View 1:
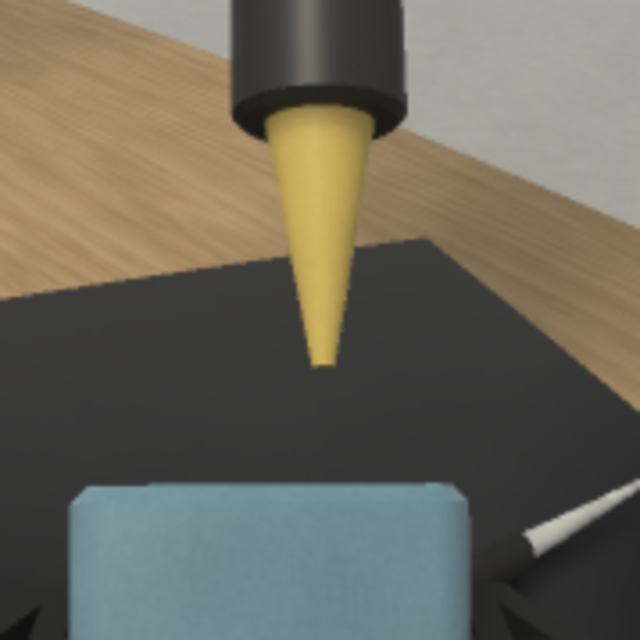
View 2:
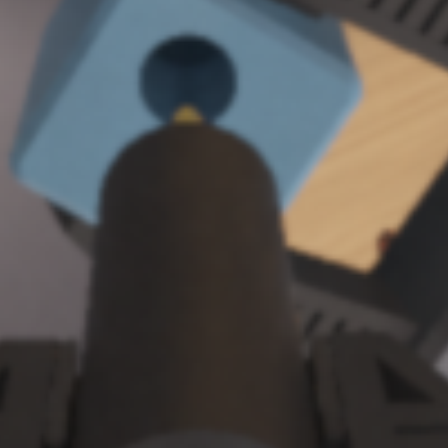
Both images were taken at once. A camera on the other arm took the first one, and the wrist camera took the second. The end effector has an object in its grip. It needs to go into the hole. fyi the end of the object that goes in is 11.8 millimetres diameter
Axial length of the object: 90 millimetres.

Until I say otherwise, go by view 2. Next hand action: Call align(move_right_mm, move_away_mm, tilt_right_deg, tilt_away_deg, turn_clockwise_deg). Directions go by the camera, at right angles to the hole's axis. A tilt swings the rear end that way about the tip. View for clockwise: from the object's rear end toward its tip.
align(0.2, 0.0, 0, 0, 0)

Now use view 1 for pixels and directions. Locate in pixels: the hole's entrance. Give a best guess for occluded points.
[326, 496]

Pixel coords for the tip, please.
[323, 366]

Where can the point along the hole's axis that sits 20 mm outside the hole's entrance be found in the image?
[323, 305]

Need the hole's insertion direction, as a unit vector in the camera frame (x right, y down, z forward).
[0.01, 0.99, -0.11]

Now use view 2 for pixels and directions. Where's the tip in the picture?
[186, 117]

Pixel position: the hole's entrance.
[187, 82]

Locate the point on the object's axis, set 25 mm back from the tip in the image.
[188, 197]

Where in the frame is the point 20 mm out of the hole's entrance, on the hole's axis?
[188, 136]

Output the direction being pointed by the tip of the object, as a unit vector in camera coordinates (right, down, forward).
[-0.02, -0.35, 0.94]

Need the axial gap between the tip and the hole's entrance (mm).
13.5

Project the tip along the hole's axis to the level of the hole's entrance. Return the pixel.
[186, 82]

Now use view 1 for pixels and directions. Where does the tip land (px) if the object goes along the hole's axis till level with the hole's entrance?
[325, 496]

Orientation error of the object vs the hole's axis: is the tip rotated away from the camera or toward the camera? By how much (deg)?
0 degrees
